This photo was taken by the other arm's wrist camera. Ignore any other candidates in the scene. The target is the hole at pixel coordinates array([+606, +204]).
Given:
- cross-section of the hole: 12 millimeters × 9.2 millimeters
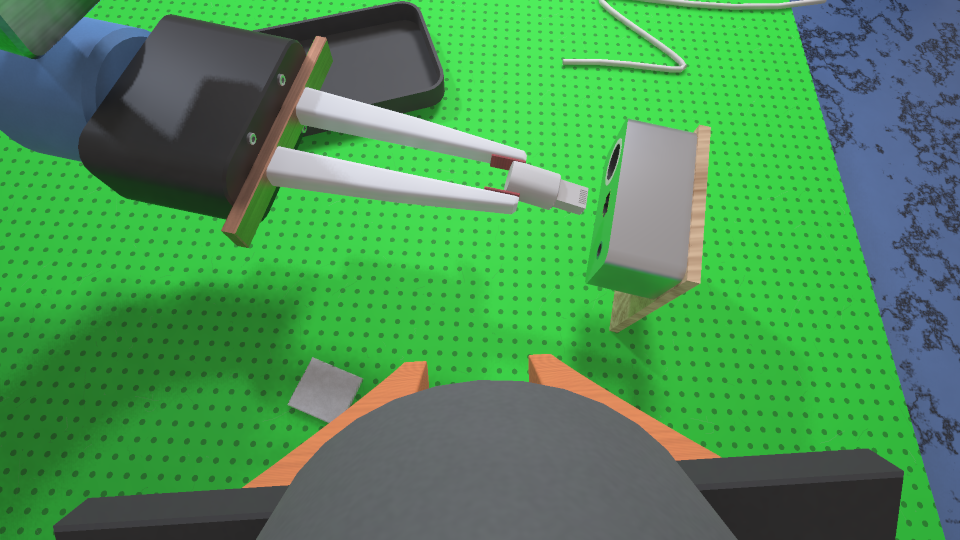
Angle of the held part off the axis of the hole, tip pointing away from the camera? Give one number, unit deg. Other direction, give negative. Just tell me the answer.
9
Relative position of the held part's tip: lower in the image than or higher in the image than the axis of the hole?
Lower
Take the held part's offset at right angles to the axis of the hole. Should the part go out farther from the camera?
Yes
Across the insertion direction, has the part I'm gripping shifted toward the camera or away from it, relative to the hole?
It has shifted toward the camera.
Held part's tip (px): (584, 201)
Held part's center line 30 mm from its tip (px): (525, 183)
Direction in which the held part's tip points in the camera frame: [0.96, 0.27, 0.11]
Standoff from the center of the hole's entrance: 12.3 mm
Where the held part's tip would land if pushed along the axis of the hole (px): (609, 207)
